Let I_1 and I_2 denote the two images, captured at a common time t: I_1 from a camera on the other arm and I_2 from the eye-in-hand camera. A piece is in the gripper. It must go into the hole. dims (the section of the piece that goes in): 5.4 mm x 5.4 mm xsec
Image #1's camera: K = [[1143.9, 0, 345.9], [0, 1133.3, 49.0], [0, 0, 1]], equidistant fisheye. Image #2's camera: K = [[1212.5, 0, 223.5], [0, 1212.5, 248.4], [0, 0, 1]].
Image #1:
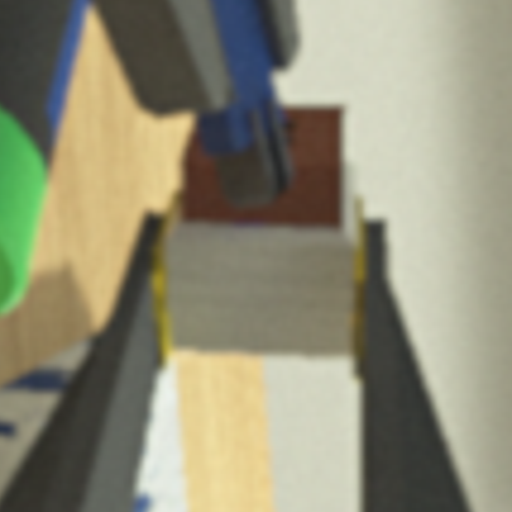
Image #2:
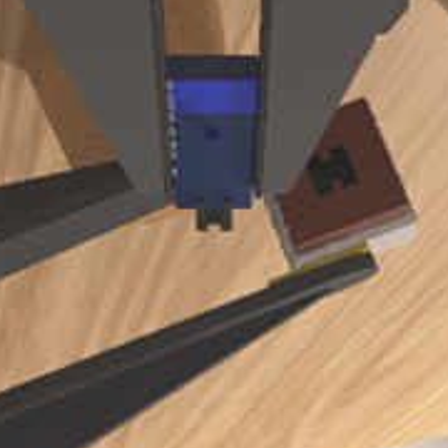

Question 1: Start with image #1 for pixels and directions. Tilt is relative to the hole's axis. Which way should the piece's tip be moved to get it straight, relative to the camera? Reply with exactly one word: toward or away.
away
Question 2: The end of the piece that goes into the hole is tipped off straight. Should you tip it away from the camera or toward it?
away
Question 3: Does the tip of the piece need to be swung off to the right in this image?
No.
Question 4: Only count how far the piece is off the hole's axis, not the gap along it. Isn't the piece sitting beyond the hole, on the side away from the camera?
No
